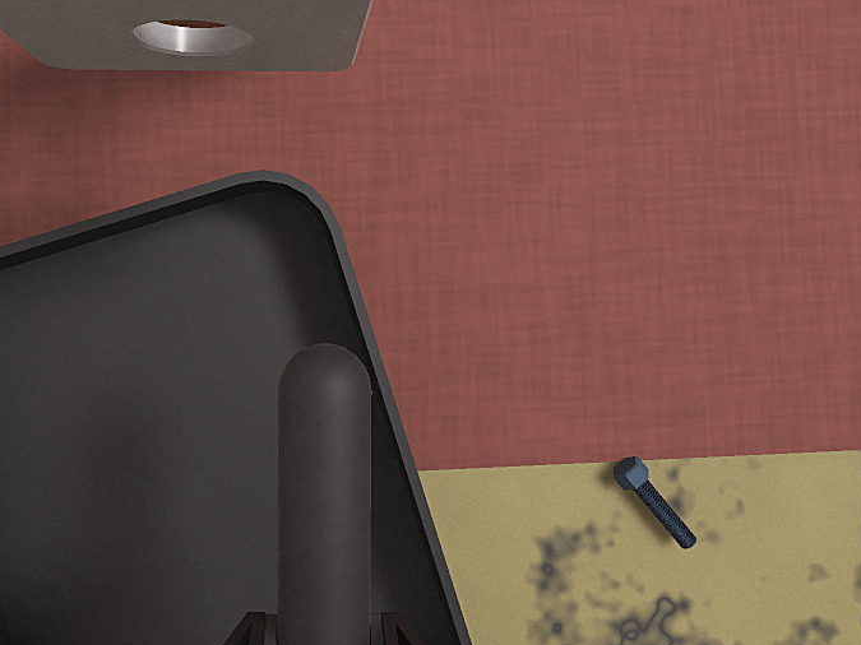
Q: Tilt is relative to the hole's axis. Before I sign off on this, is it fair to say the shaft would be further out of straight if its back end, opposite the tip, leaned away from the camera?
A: Yes
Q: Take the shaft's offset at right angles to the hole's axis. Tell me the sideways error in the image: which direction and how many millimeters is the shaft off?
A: Right, 18.4 mm
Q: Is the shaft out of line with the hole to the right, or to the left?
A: right
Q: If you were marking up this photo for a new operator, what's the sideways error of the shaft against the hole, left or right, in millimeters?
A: Right, 18.4 mm
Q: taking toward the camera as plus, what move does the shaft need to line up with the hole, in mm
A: +15.6 mm
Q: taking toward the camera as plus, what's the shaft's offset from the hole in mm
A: -15.6 mm
